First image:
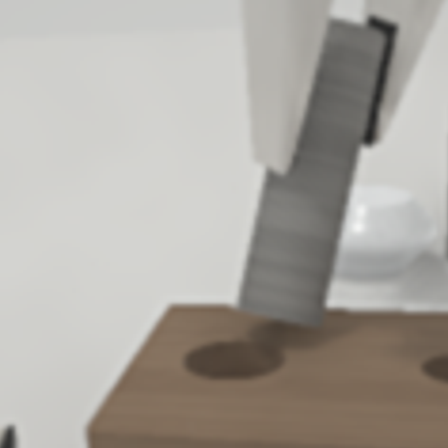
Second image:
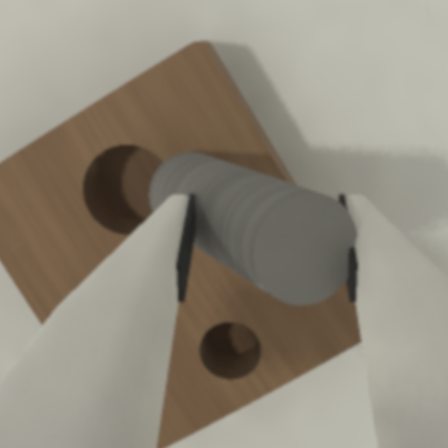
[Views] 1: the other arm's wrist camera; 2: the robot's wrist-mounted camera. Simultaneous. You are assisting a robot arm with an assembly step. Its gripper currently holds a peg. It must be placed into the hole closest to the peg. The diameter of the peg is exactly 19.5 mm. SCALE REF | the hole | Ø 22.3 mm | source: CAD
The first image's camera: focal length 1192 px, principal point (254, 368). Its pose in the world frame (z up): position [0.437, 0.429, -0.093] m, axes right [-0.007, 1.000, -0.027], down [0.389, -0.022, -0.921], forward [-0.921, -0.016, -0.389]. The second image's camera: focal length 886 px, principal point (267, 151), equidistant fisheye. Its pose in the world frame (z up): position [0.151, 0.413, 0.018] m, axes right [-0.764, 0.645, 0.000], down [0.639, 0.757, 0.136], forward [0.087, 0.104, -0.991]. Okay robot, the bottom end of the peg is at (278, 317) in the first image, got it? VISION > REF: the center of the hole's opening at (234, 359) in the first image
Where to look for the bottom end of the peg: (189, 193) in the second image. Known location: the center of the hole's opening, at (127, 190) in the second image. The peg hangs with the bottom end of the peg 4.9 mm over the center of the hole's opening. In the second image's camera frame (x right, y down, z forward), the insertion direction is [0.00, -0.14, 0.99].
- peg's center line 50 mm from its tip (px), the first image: (327, 93)
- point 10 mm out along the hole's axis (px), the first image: (232, 316)
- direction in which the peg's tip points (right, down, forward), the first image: [-0.21, 0.97, 0.08]
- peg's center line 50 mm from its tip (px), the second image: (273, 233)
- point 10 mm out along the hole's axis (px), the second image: (120, 198)
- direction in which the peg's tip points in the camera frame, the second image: [-0.39, -0.10, 0.92]
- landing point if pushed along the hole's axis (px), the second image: (191, 189)
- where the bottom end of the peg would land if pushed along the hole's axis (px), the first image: (278, 338)

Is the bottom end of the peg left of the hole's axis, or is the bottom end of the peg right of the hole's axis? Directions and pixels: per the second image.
right

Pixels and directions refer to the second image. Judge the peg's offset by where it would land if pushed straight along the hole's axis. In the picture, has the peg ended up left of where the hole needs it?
No

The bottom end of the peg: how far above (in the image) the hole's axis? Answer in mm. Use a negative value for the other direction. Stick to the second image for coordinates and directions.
0.2

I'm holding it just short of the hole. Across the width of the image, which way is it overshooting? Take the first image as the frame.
To the right.

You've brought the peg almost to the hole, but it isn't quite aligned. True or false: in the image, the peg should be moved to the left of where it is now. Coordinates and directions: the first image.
True
